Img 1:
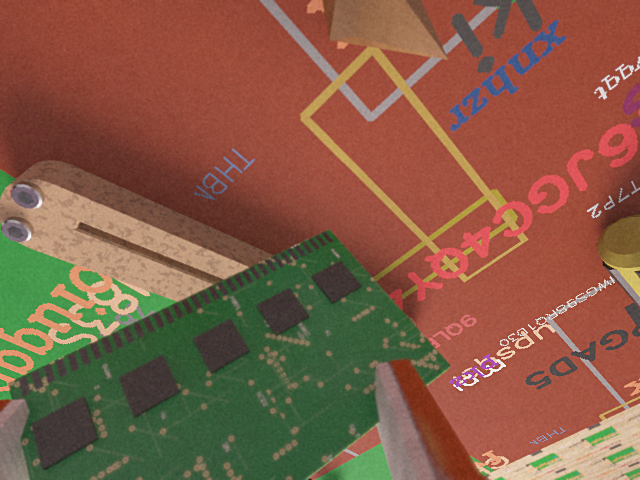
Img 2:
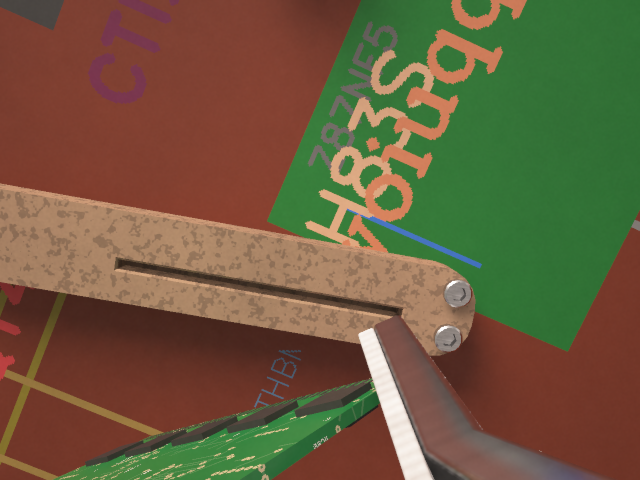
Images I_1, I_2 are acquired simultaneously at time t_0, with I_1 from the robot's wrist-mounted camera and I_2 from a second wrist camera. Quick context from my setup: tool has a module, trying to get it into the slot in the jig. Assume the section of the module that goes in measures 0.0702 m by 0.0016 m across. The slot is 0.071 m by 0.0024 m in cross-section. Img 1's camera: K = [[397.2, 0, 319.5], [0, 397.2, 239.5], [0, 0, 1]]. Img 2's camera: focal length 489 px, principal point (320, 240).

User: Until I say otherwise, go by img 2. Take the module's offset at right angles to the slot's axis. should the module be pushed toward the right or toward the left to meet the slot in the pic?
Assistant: toward the left
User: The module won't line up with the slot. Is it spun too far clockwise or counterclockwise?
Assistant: It's spun 34° too far counterclockwise.
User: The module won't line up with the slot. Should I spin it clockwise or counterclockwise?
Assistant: Spin it 34° clockwise.
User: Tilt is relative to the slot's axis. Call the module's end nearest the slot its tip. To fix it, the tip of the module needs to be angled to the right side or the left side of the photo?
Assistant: It needs to be angled to the left side.
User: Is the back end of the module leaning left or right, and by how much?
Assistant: Left, 33°
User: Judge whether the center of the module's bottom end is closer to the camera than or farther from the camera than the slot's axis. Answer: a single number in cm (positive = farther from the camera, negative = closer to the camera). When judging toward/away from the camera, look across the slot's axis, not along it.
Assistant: 1.65
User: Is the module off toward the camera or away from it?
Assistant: away
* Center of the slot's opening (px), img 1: (204, 276)
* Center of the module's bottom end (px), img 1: (196, 294)
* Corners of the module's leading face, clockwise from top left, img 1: (16, 378), (324, 230), (323, 234), (21, 381)
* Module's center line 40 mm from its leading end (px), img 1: (297, 470)
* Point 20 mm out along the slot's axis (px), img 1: (193, 326)
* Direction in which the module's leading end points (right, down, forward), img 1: [-0.57, -0.66, 0.48]
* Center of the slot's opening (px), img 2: (261, 289)
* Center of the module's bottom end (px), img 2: (257, 412)
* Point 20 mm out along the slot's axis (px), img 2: (250, 310)
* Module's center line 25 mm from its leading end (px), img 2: (149, 467)
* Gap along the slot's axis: 2.76 cm
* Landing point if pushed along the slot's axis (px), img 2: (270, 361)
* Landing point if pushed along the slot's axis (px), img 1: (213, 225)
